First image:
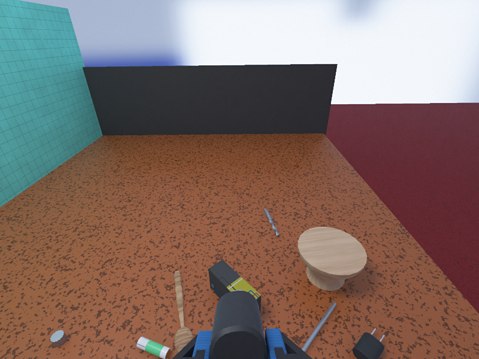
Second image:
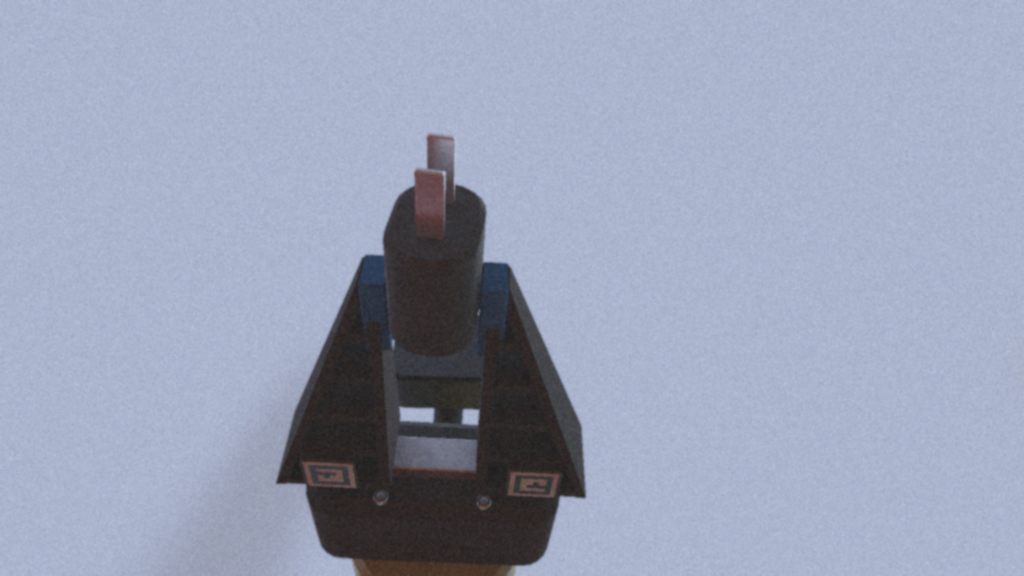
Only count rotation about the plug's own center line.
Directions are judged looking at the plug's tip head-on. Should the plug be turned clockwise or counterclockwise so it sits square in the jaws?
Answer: Counterclockwise

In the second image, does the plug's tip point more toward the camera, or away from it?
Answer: Toward

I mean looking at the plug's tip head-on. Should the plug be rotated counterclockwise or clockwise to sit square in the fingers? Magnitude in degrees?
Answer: Counterclockwise, 6.4°

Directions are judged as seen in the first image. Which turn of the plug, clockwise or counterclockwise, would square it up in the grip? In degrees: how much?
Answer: Clockwise, 6.4°

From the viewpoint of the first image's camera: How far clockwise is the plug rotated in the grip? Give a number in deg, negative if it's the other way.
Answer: -6.4
